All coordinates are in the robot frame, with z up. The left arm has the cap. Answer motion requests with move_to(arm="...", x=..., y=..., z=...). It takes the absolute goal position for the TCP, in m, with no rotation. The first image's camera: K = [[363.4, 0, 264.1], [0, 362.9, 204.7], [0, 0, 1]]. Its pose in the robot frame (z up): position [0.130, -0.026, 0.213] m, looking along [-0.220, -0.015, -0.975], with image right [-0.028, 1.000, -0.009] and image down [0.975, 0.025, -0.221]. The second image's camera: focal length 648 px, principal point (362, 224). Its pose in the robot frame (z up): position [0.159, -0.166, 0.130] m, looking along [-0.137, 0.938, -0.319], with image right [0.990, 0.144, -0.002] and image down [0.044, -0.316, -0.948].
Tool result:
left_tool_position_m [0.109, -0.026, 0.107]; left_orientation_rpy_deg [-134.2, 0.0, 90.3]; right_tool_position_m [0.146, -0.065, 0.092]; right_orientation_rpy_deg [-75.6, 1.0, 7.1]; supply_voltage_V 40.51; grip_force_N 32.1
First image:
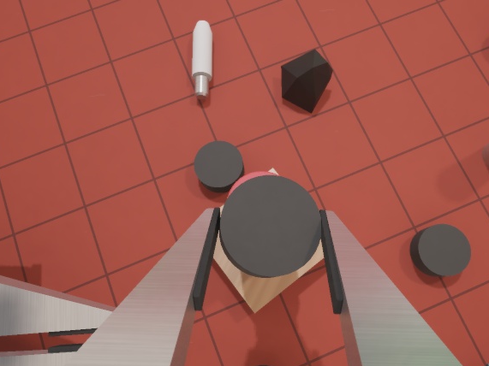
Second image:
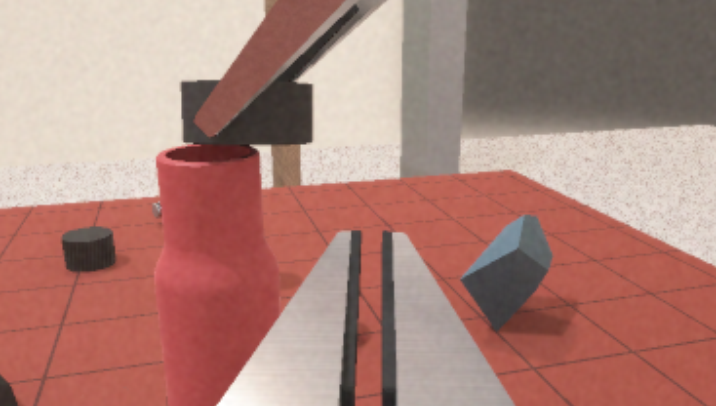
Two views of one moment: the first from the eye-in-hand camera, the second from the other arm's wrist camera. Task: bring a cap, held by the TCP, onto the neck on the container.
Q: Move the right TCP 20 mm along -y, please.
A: move_to(arm="right", x=0.146, y=-0.085, z=0.092)
